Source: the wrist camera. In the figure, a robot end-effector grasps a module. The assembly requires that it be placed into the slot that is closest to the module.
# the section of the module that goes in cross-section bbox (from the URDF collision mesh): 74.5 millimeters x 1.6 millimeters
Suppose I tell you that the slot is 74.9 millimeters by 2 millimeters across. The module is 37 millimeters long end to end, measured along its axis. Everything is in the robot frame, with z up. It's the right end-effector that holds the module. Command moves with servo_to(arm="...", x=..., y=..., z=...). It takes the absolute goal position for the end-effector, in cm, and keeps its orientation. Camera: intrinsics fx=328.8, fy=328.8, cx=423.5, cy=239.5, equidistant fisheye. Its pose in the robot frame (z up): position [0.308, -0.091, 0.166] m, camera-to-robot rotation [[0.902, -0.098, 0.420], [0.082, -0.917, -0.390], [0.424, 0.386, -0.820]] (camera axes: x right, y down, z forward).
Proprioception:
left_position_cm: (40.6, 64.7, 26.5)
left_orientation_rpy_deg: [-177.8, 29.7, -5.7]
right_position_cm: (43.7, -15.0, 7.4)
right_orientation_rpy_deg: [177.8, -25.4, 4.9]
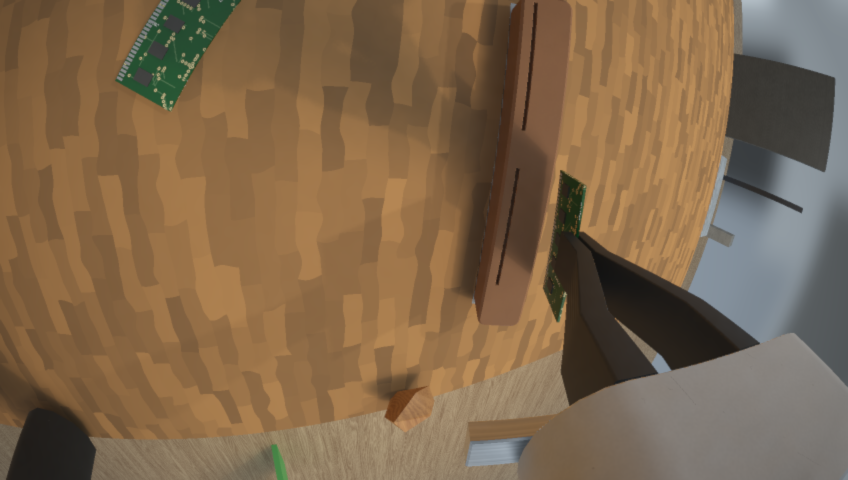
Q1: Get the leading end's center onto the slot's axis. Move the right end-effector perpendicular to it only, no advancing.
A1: servo_to(arm="right", x=41.4, y=-15.4, z=6.2)

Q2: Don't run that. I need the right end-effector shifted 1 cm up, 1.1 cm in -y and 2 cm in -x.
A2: servo_to(arm="right", x=41.7, y=-16.1, z=8.4)
